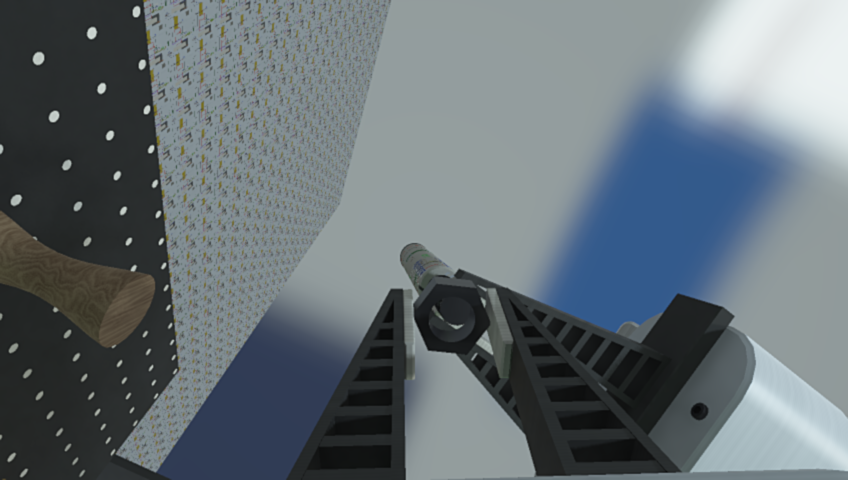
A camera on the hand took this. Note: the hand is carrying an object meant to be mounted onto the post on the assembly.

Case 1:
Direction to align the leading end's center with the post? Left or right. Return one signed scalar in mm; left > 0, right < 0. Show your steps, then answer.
Leading end at [448, 309], post at [457, 308]
Gap along the axis ≈ 13.7 mm
Pushed straight on, it lands at [440, 299]
Its miss has a component of 16.7 px left
Scale that way ≈ 3.61 px/mm
Offset = 16.7 / 3.61 = 4.6 mm
=> -4.6

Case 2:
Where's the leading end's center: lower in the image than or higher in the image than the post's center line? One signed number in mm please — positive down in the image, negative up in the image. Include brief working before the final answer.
Leading end at [448, 309], post at [457, 308]
Gap along the axis ≈ 13.7 mm
Pushed straight on, it lands at [440, 299]
Its miss has a component of 9.5 px up in the image
Scale that way ≈ 3.61 px/mm
Offset = 9.5 / 3.61 = 2.6 mm
=> -2.6
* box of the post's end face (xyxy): [440, 291, 474, 325]
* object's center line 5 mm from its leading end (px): [450, 315]
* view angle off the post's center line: 15°
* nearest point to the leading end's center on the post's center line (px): [466, 319]
